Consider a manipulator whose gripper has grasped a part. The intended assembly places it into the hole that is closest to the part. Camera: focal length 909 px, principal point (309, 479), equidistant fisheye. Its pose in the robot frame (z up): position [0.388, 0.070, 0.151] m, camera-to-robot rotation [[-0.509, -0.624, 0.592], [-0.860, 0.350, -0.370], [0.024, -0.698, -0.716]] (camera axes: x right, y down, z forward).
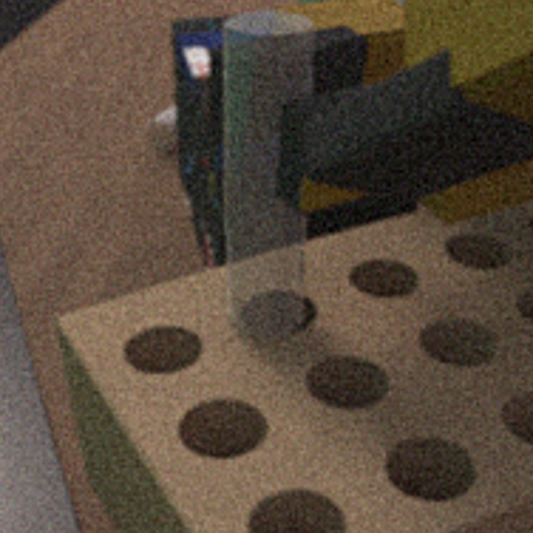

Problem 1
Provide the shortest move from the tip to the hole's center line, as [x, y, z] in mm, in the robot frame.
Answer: [1.6, -4.1, 0.0]
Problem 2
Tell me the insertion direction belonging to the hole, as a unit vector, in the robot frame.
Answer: [0.00, 0.00, -1.00]
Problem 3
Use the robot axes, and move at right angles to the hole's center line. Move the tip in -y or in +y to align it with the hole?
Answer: -y
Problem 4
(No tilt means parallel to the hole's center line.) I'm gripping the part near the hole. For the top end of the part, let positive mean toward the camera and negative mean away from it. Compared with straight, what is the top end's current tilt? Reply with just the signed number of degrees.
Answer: -2
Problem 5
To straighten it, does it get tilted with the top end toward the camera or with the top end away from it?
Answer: Top toward
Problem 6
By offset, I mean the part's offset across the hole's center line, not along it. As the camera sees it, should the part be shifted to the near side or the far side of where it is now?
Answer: the far side
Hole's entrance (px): (279, 310)
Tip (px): (264, 320)
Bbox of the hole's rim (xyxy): [241, 289, 318, 333]
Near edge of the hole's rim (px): (280, 333)
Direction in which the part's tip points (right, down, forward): [-0.04, 0.72, 0.69]
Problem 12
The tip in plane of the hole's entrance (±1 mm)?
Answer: Yes
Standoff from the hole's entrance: 0.4 mm
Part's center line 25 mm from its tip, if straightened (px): (263, 198)
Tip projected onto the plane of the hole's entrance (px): (264, 321)
